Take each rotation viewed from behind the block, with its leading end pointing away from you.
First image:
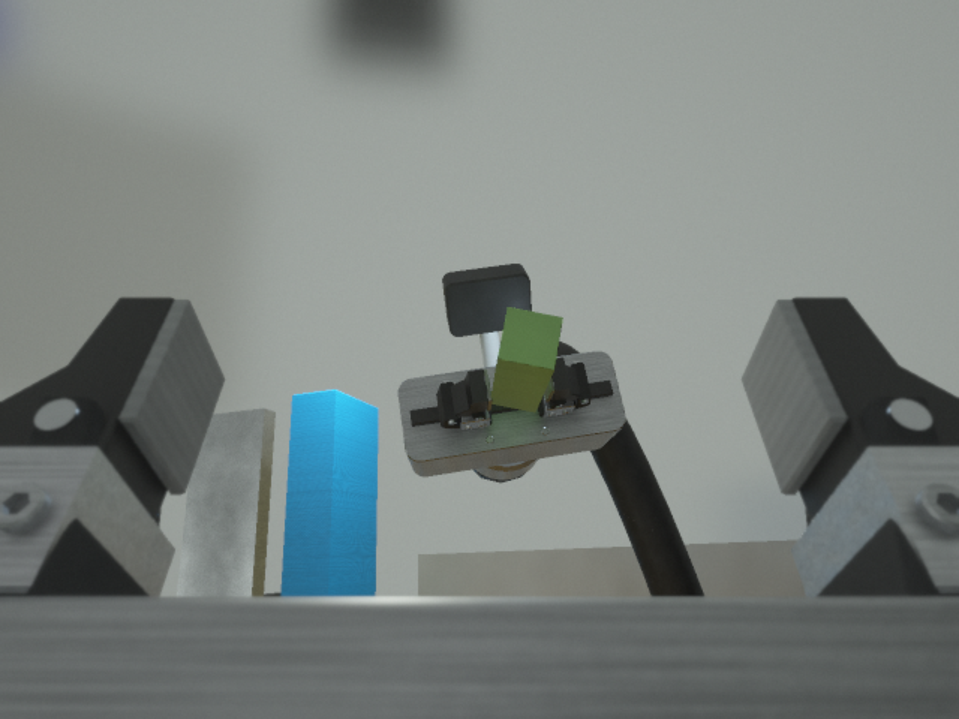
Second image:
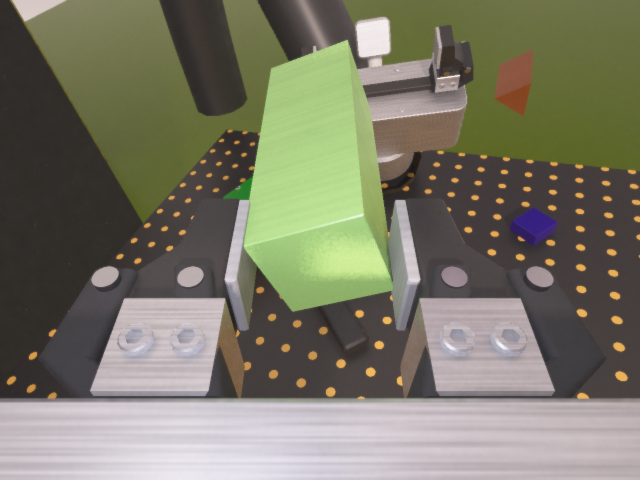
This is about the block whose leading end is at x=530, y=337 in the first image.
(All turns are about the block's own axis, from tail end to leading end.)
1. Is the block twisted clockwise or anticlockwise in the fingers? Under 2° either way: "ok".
anticlockwise
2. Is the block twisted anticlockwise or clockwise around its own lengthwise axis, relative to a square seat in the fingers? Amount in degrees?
anticlockwise, 21°
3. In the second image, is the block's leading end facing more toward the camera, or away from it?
away
